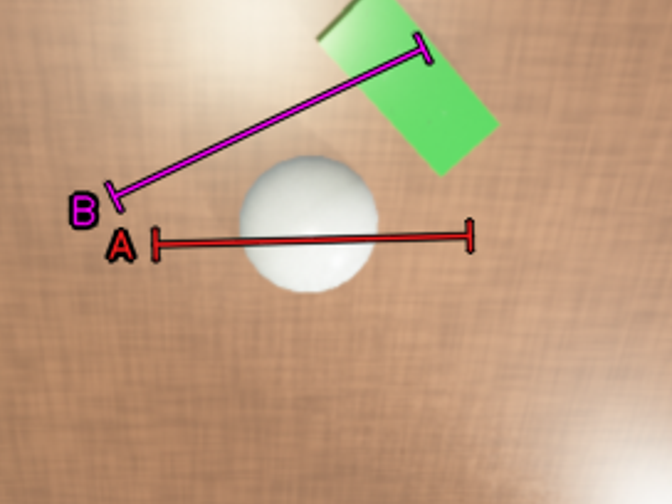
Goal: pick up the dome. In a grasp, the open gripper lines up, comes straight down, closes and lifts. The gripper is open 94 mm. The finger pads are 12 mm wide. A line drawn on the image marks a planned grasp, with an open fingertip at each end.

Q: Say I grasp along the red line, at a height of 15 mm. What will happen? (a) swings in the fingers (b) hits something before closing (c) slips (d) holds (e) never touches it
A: c
